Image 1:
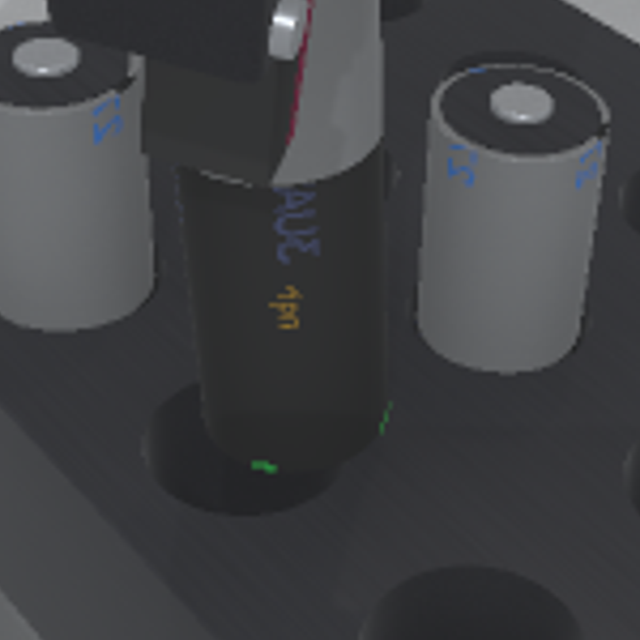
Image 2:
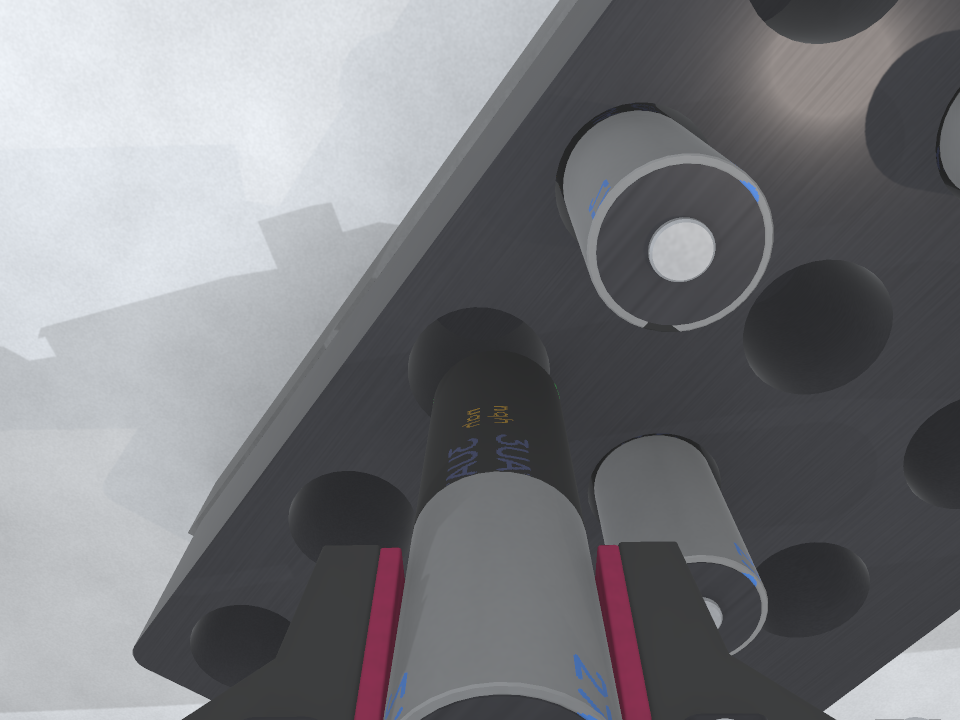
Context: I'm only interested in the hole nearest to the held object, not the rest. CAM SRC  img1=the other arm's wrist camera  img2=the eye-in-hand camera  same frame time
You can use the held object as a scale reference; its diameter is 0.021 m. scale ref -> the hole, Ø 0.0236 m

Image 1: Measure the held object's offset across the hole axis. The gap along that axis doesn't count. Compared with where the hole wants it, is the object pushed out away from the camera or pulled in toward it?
Pushed out
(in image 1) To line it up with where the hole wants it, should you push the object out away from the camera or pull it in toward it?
Pull in
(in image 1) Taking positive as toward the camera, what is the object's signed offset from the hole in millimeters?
-1.4 mm
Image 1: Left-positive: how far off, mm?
-5.5 mm
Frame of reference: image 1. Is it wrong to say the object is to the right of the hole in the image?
No
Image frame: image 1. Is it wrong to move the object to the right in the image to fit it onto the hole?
Yes
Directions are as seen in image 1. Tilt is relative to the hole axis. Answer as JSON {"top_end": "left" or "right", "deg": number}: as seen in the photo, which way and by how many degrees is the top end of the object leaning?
{"top_end": "left", "deg": 3}
